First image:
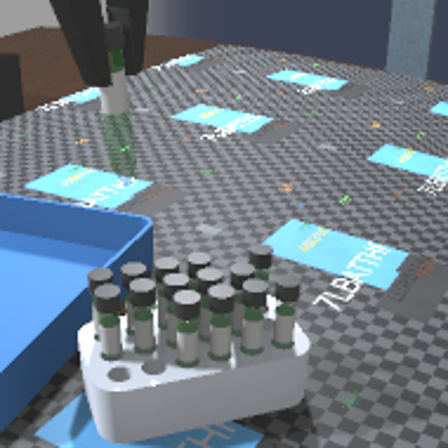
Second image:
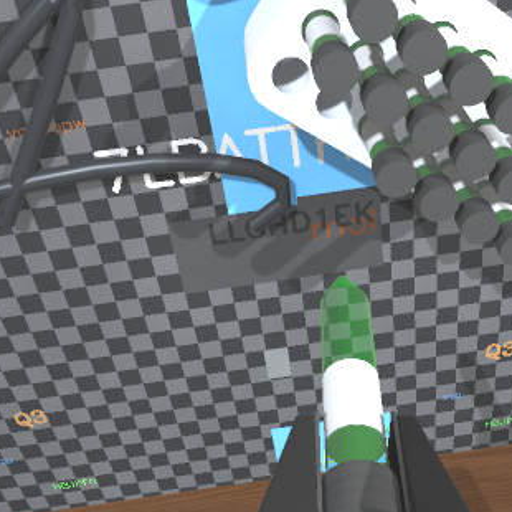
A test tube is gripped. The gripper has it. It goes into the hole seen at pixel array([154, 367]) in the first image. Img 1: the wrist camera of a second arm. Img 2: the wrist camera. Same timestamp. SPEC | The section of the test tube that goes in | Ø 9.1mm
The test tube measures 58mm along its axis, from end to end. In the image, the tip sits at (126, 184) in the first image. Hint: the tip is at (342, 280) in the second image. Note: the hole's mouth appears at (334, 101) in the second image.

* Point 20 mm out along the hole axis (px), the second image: (344, 131)
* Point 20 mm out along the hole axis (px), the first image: (152, 328)
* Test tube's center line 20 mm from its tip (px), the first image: (119, 133)
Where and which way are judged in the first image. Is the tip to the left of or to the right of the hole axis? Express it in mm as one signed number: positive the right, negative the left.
-7.3
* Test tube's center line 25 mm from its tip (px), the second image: (349, 365)
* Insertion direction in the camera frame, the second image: [-0.09, -0.61, 0.79]
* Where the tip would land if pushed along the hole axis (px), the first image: (137, 378)
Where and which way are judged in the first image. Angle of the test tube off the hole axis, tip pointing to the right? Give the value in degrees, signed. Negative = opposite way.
5
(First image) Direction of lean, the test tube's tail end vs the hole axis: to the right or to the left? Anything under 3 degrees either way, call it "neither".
Left
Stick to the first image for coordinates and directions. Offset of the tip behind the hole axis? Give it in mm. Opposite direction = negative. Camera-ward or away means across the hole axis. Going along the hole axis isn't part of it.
-6.8
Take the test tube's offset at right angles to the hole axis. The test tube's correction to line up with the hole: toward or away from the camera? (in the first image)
Away
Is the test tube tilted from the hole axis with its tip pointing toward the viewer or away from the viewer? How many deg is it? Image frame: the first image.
3 degrees away
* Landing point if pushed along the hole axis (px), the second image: (300, 101)
